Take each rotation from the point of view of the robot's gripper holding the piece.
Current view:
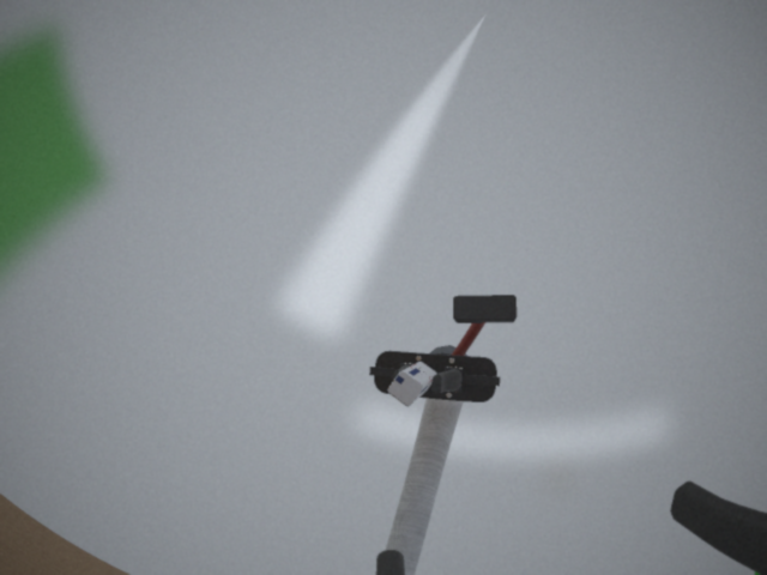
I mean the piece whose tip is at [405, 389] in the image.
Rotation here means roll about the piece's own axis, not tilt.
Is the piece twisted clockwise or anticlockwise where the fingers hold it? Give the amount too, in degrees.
31 degrees anticlockwise

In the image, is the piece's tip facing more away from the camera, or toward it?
Toward
